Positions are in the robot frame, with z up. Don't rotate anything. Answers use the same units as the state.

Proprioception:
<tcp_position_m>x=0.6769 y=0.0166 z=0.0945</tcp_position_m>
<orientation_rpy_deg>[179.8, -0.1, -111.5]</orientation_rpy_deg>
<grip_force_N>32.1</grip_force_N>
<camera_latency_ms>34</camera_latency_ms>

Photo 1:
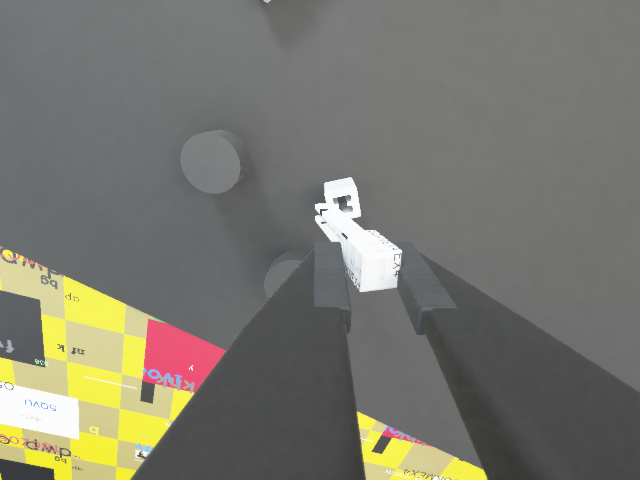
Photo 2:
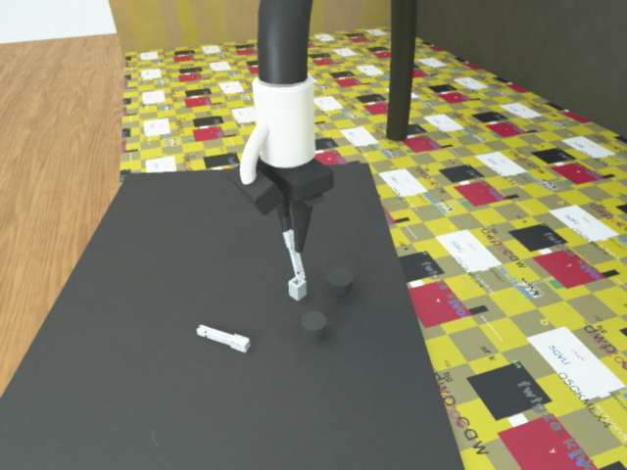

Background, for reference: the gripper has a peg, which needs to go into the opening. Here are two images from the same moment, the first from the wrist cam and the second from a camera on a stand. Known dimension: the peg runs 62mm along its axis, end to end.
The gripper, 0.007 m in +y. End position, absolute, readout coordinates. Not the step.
x=0.6769 y=0.0236 z=0.0945
